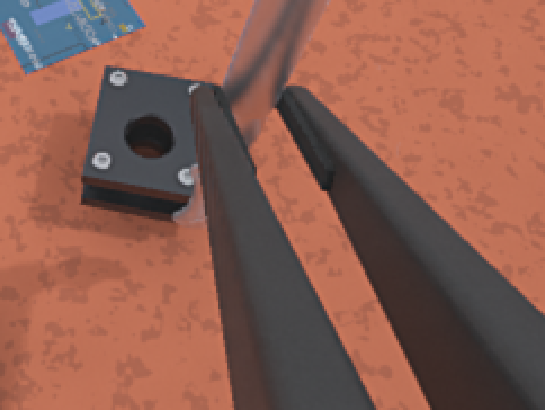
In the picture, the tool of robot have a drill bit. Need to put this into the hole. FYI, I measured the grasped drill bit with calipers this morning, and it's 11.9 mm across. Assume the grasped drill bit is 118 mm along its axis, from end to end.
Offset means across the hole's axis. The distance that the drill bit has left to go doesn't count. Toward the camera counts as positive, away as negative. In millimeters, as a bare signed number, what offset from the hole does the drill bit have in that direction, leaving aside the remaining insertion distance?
26.8
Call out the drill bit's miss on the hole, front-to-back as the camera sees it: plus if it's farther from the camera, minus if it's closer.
-26.8 mm
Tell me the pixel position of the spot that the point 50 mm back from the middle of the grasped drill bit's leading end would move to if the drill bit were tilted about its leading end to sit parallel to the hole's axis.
(223, 133)
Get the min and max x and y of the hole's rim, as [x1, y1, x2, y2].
[126, 114, 174, 156]
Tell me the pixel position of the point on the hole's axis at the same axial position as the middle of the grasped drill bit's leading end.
(152, 125)
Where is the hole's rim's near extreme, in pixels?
(144, 155)
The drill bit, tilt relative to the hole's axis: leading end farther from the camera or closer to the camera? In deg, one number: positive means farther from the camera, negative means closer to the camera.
-1
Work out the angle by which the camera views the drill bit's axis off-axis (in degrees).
26°
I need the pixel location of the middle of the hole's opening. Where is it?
(150, 135)
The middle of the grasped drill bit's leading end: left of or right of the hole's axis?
Right
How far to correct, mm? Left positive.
18.6 mm
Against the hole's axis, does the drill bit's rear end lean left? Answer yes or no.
No
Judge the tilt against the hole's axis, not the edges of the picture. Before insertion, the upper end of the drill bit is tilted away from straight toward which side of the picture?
Right
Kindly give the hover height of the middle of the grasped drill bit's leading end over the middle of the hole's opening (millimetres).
6.2 mm
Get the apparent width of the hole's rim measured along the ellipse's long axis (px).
48 px
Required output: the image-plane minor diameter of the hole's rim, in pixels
41 px
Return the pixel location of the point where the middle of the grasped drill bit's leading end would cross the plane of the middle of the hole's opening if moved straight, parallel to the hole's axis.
(189, 228)
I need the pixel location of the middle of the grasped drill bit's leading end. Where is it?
(192, 219)
